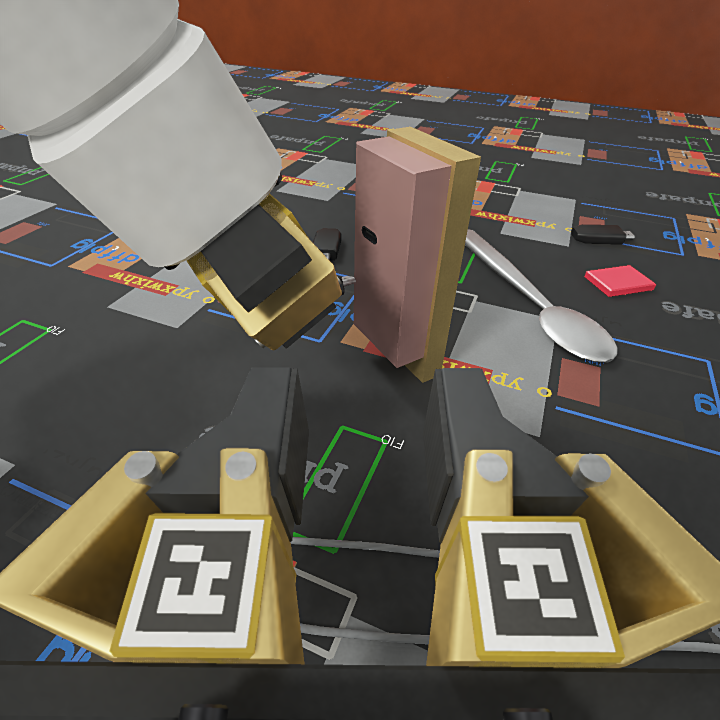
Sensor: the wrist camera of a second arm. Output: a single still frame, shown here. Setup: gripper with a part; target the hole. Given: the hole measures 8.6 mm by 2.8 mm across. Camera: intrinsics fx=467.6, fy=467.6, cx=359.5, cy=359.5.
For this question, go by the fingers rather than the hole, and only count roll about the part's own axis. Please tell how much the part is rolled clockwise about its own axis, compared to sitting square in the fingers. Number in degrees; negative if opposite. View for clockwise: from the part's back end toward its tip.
-24
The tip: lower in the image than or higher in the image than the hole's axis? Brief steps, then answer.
Tip at (351, 279), hole at (369, 235)
Gap along the axis ≈ 2.9 mm
Pushed straight in, it lands at (357, 277)
Its miss has a component of 37.6 px toward the bottom of the picture
Scale that way ≈ 2.78 px/mm
Offset = 37.6 / 2.78 = 13.5 mm
=> lower
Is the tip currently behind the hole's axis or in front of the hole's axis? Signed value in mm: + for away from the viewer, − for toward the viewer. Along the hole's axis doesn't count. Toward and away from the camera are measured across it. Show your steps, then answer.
Tip at (351, 279), hole at (369, 235)
Gap along the axis ≈ 2.9 mm
Pushed straight in, it lands at (357, 277)
Its miss has a component of 22.1 px away from the viewer
Scale that way ≈ 1.28 px/mm
Offset = 22.1 / 1.28 = 17.3 mm
=> +17.3
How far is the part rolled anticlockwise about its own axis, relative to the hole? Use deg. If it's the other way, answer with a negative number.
+24
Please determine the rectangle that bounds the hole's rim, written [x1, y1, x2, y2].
[362, 227, 375, 242]
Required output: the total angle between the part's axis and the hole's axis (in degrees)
0°
